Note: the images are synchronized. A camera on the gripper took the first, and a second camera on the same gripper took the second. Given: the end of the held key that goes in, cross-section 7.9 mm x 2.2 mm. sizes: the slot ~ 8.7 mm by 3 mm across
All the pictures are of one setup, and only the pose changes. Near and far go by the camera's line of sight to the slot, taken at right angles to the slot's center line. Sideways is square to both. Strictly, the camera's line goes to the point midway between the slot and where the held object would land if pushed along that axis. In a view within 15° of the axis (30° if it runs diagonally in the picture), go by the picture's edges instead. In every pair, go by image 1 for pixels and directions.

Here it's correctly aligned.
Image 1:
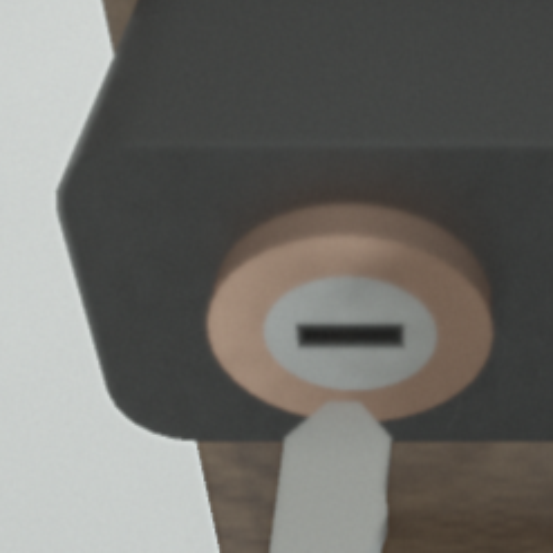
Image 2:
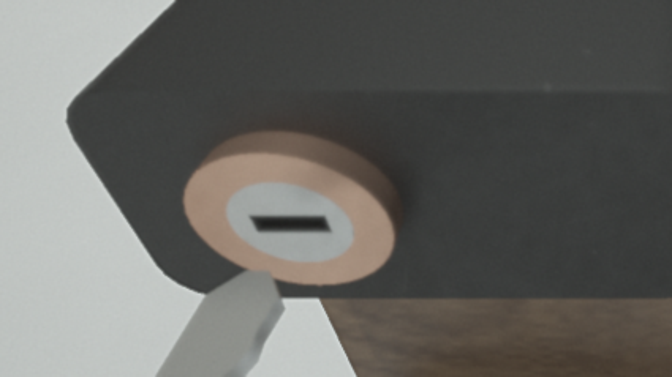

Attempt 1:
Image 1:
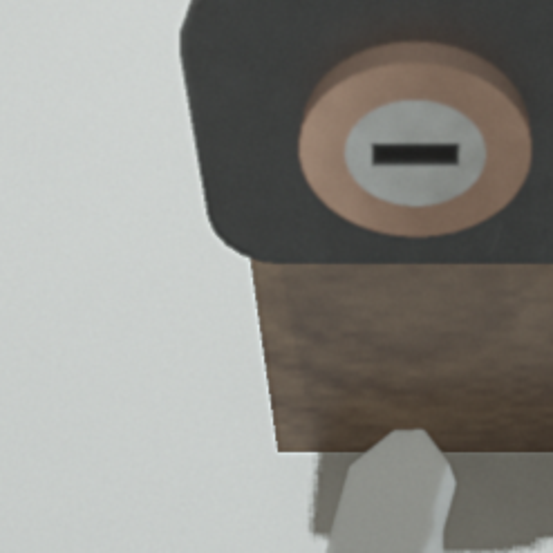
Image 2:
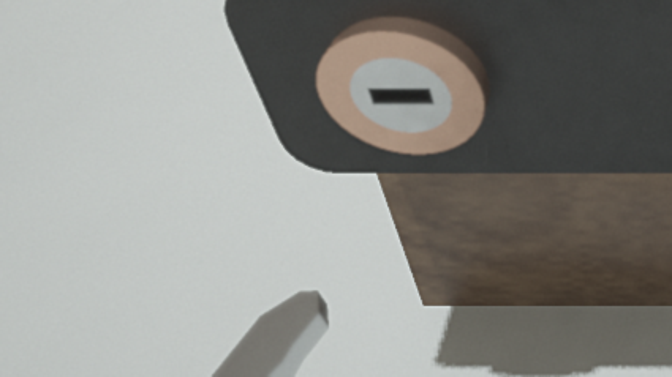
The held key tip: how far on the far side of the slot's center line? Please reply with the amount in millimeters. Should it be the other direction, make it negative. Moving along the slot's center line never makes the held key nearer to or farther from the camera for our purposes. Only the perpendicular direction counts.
1.8
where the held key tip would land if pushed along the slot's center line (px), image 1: (418, 168)

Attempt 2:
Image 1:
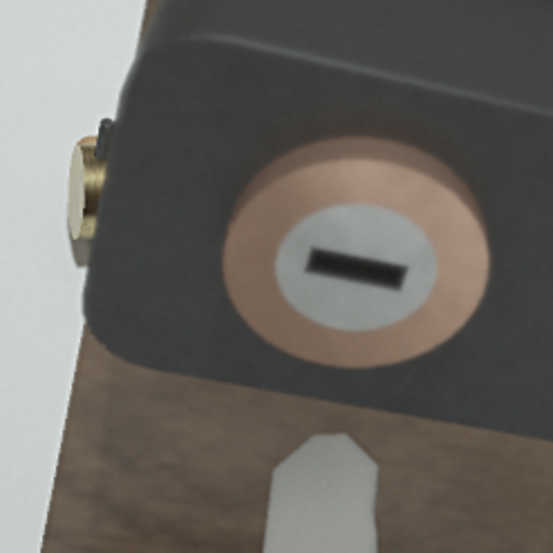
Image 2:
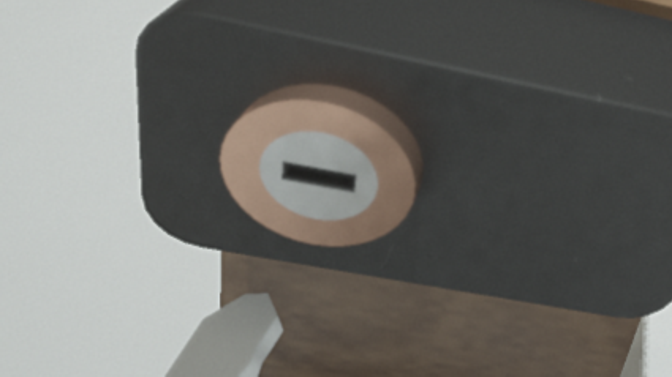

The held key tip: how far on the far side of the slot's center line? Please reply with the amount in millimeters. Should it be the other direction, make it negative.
5.3
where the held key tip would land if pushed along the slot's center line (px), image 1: (339, 314)

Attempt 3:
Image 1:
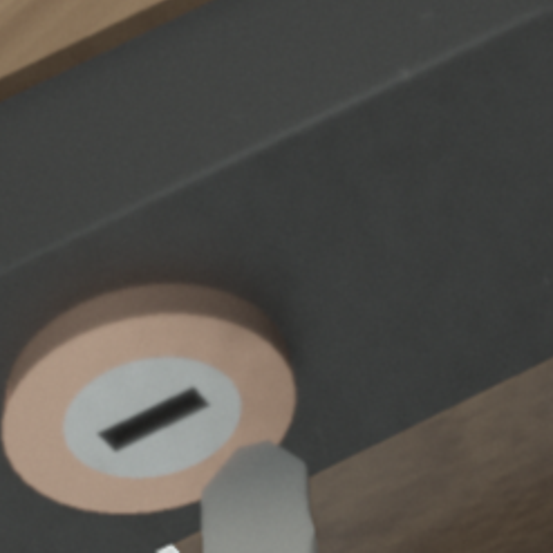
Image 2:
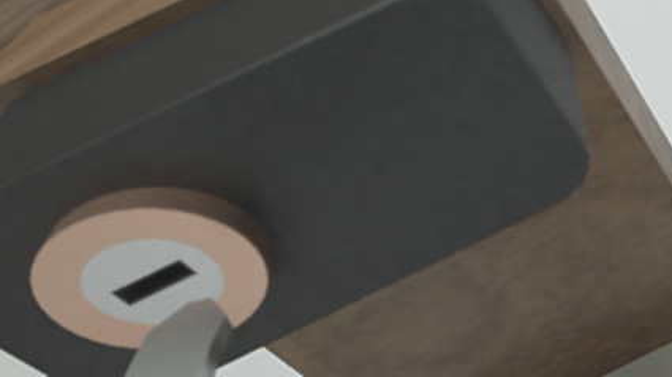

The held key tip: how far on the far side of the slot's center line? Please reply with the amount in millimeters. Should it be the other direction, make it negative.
-2.6
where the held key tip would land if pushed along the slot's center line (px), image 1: (246, 381)

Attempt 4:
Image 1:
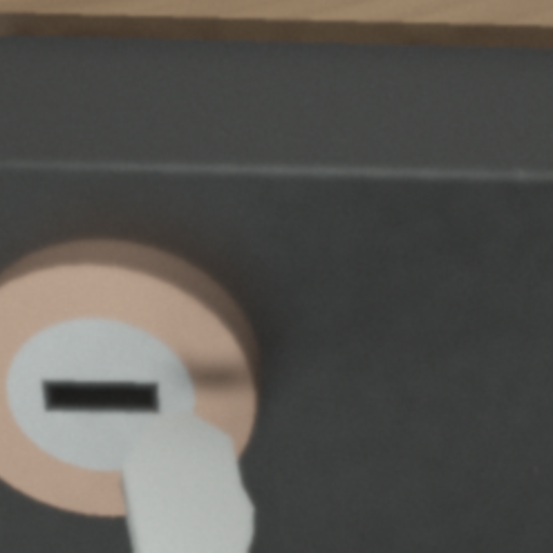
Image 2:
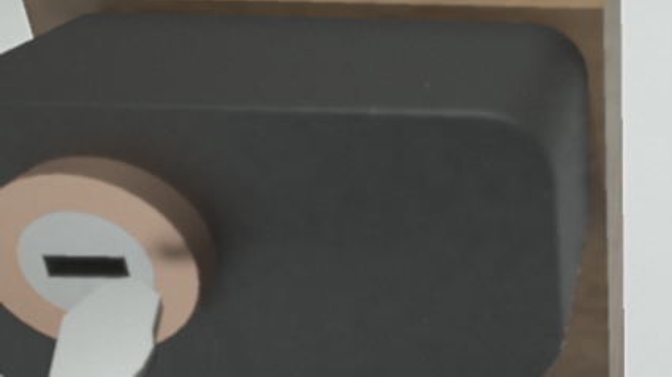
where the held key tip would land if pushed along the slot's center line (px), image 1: (177, 396)

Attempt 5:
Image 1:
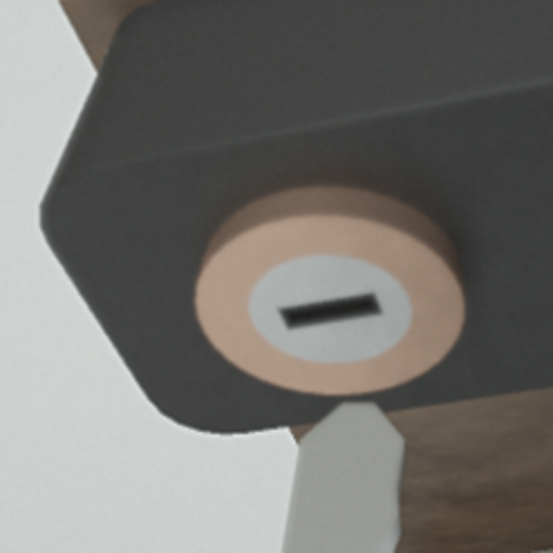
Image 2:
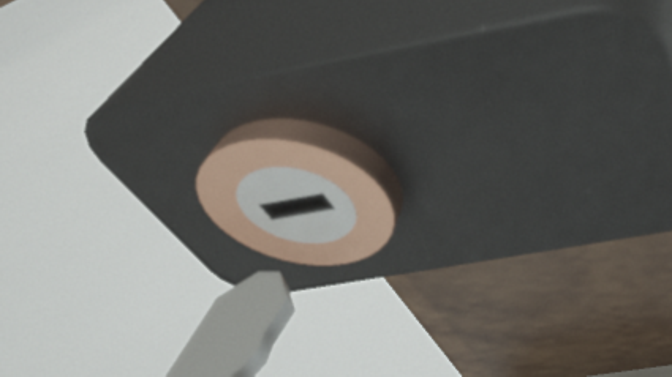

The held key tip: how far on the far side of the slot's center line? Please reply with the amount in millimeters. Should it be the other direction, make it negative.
-2.6
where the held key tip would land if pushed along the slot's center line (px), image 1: (368, 292)
